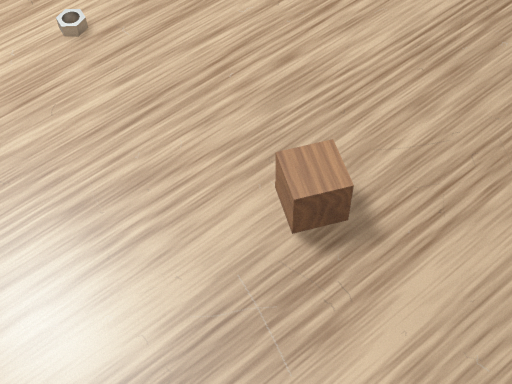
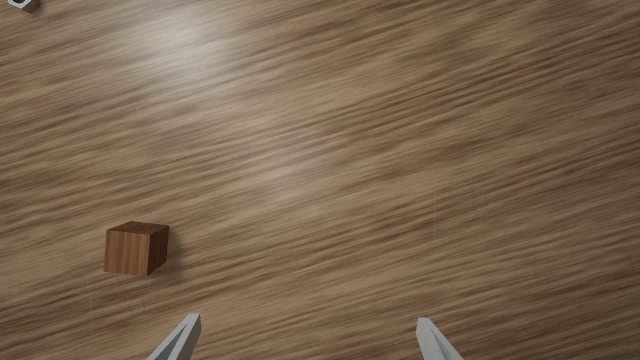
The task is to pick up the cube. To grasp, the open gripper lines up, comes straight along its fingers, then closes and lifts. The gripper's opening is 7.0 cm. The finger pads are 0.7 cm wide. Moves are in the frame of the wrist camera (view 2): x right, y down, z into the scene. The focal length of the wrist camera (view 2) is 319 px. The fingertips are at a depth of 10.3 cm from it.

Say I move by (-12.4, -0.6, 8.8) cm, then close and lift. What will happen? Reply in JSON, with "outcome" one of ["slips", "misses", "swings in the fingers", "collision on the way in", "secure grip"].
{"outcome": "secure grip"}
